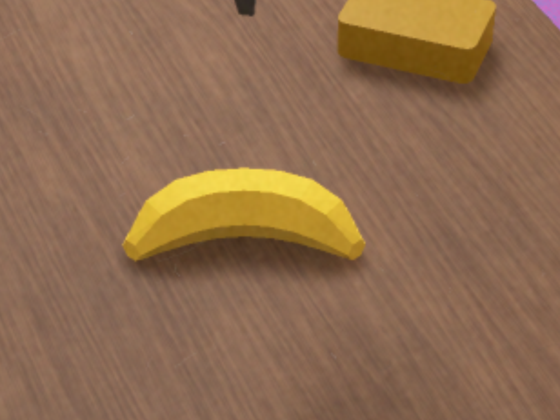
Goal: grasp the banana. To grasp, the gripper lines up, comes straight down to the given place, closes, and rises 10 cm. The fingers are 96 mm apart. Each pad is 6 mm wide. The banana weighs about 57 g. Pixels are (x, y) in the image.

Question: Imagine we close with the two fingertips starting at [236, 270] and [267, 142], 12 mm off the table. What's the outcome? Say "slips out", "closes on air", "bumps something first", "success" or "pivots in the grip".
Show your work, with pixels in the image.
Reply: Way in: clear.
The fingers overlap it by 17 mm from their tips.
Width at the pads: 32 mm
Once gripped, the pads press on it about 10° from head-on.
Weight: about 57 g
Center of mass: [244, 211], 2 mm horizontally from the middle of where it's gripped
The pads can hold that.
Answer: success
